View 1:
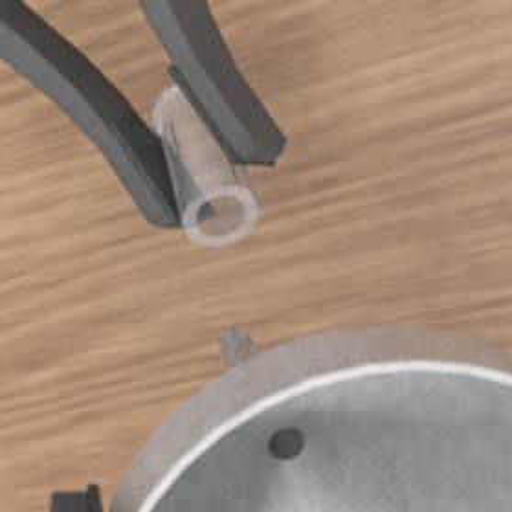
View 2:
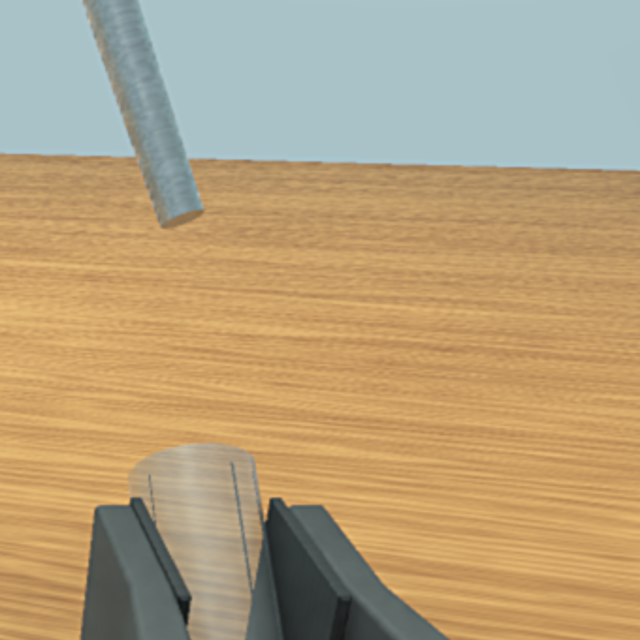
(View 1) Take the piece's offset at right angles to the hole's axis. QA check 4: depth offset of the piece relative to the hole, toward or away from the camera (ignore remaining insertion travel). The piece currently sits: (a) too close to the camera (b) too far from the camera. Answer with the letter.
a

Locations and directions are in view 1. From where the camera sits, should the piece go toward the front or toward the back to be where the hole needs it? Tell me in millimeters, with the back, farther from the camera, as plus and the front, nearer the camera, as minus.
+1.3 mm

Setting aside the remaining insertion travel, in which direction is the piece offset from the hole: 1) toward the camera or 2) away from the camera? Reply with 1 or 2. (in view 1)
1

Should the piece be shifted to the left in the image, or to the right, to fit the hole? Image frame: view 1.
It should be shifted to the right.

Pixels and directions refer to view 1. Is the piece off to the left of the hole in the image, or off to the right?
It's off to the left.

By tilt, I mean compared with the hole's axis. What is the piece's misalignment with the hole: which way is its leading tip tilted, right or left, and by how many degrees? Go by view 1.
Left, 5 degrees

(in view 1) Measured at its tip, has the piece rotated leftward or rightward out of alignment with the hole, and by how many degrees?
Leftward, 5°

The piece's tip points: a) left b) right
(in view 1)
a

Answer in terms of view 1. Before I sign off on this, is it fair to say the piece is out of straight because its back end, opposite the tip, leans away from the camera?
No

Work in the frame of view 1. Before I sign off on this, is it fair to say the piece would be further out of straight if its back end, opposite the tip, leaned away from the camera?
No

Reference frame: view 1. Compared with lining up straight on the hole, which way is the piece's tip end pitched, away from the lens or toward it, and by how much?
Away from the lens, 24°
